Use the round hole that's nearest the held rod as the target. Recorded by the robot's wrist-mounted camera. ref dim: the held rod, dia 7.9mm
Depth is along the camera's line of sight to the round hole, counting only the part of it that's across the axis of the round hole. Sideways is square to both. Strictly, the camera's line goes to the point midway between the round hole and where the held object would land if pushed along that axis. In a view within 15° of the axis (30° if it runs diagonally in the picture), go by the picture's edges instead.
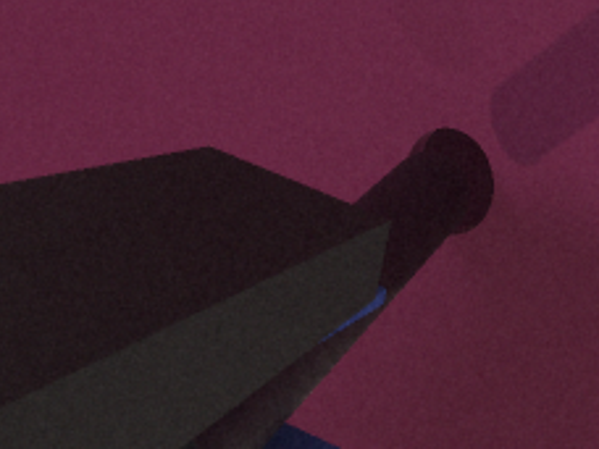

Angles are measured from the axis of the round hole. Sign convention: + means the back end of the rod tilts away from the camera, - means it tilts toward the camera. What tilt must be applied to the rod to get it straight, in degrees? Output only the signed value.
+21
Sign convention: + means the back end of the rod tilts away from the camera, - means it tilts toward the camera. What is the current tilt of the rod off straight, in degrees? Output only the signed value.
-21
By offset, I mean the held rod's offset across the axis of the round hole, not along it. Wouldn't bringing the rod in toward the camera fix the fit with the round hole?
No
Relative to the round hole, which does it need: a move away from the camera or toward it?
away
